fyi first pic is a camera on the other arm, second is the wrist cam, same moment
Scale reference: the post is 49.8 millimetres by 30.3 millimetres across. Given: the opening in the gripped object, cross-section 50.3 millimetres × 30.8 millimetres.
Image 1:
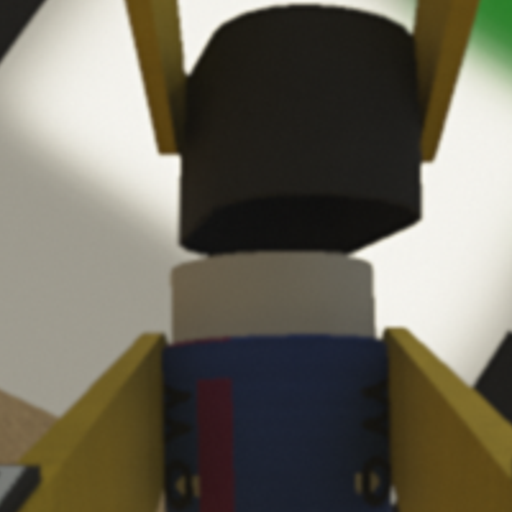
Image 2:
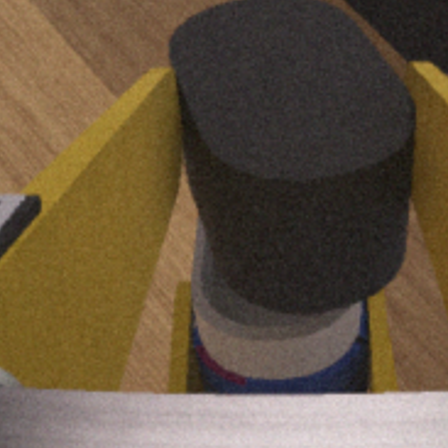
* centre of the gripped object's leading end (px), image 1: (292, 233)
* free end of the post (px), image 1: (272, 281)
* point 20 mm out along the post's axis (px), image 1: (268, 163)
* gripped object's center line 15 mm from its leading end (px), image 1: (291, 146)
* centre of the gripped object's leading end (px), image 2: (290, 204)
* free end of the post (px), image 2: (275, 235)
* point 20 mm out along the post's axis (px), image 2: (266, 152)
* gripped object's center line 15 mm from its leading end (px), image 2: (287, 139)
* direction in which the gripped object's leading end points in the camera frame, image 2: [0.10, 0.78, 0.61]
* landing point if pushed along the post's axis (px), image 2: (293, 234)
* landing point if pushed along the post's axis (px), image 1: (294, 281)
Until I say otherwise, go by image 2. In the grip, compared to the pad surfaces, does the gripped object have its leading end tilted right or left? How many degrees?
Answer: right, 1 deg
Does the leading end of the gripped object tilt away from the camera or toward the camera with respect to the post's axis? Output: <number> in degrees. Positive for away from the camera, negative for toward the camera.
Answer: 0
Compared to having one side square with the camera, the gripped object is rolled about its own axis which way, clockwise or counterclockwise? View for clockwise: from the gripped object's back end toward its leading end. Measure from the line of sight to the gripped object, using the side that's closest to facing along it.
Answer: counterclockwise
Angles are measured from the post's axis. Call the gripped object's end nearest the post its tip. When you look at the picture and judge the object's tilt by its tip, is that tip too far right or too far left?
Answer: The tip is too far left.
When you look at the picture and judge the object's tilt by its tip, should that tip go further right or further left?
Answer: The tip should go further right.
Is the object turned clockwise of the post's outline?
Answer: No.
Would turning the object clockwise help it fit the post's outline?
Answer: Yes.
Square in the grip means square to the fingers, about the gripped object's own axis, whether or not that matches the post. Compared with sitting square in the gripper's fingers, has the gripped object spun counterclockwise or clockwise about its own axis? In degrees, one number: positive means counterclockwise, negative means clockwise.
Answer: 18
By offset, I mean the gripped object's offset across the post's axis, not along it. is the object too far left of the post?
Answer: no
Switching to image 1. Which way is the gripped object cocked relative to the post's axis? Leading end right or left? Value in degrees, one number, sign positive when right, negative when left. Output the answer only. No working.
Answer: -2
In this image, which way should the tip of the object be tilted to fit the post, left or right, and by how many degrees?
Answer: Right, 2 degrees
